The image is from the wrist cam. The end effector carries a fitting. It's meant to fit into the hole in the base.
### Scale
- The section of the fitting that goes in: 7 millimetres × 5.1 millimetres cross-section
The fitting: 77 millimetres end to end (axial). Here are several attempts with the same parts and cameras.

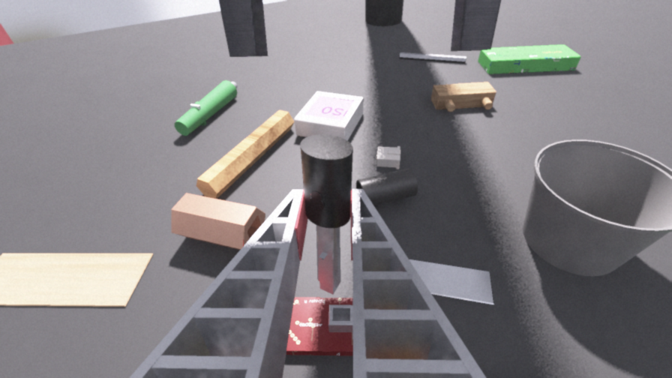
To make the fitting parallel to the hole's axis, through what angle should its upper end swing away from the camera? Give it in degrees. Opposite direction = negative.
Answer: -3.0

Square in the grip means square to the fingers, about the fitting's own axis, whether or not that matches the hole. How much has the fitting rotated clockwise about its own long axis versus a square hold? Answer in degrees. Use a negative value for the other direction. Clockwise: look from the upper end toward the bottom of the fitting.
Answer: 26.0

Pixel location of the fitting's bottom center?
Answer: (329, 287)

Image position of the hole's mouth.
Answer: (341, 314)

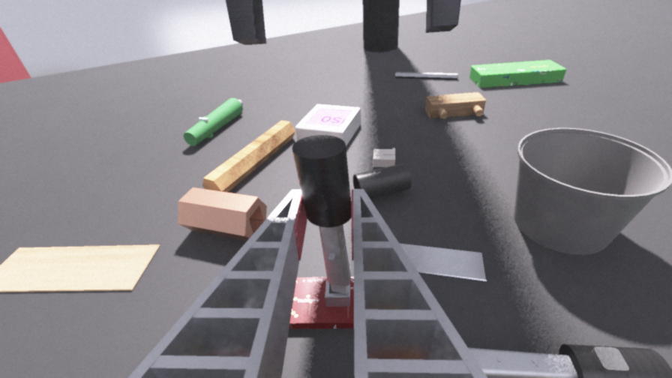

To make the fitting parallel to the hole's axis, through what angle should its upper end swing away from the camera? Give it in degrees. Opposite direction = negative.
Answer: 2.1

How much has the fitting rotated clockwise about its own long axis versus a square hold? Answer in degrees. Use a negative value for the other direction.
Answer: 12.1

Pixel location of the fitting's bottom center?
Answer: (340, 288)

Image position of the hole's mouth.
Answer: (337, 288)

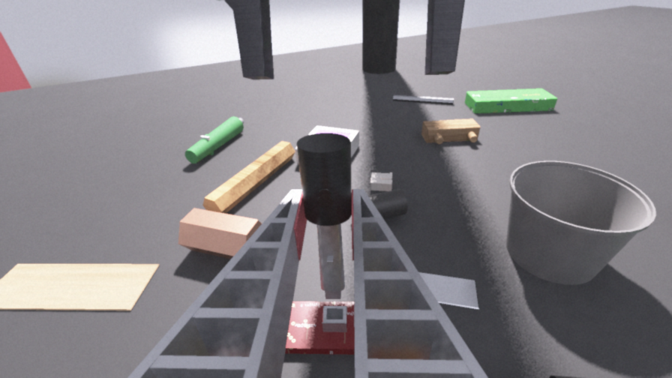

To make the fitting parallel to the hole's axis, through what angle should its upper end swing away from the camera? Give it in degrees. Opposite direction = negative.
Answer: 0.0

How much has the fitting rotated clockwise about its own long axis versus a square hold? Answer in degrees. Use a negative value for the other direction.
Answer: 0.0

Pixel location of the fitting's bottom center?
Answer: (333, 294)

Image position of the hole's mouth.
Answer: (334, 313)

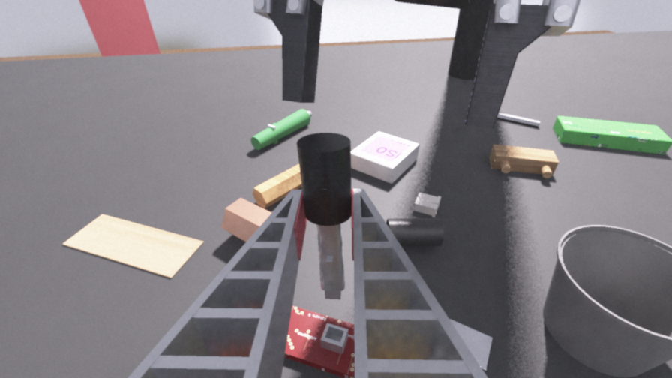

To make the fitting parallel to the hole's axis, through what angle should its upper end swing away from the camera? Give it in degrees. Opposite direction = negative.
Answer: -2.4

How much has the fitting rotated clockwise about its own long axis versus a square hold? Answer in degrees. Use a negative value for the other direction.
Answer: 2.5

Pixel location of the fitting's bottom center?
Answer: (333, 294)

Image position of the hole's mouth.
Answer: (334, 333)

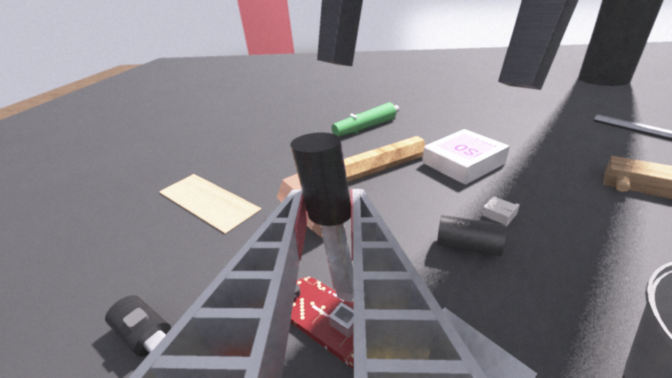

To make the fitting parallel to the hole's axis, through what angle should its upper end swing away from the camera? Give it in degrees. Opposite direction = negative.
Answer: -1.2

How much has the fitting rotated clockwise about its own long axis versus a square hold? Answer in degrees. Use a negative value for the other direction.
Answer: 25.1

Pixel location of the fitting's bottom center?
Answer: (346, 296)

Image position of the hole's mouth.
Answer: (344, 314)

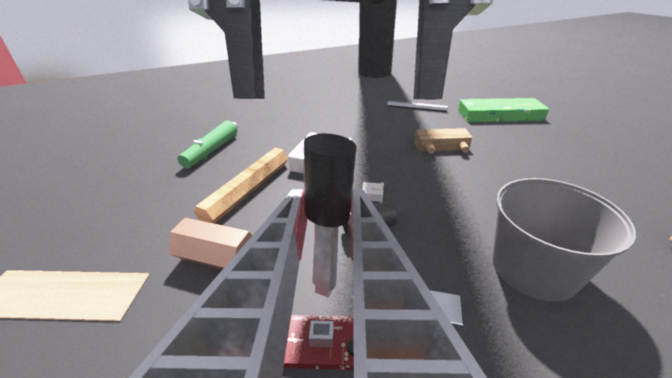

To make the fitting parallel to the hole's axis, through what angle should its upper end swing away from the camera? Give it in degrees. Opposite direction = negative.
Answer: 2.0

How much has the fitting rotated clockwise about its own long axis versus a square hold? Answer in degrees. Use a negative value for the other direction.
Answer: 20.3

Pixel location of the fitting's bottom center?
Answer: (324, 291)

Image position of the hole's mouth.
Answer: (321, 329)

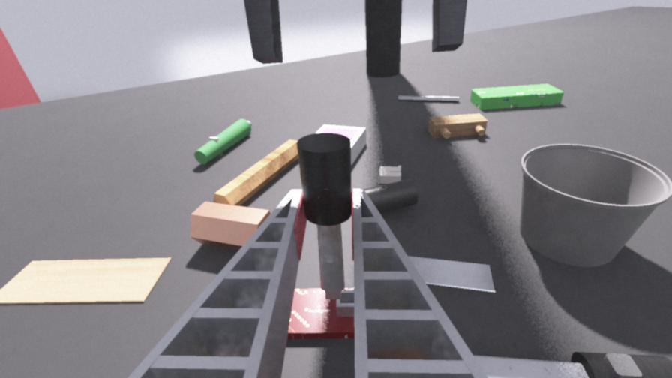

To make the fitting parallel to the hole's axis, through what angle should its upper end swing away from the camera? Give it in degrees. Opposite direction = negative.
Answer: 2.2

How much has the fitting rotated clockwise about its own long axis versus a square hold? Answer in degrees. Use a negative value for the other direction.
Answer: 0.0

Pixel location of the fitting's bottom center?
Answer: (333, 294)

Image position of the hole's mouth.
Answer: (348, 297)

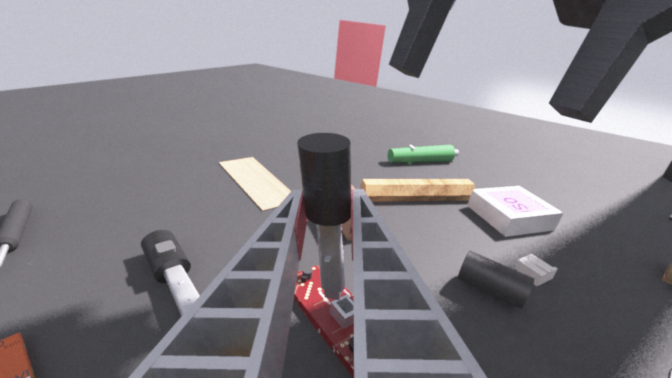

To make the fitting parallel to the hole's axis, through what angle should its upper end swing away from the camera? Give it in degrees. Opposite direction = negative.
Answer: 7.6

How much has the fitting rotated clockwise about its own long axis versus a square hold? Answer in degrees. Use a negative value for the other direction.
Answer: 13.0

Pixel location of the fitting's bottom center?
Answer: (333, 294)

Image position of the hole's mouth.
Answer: (345, 305)
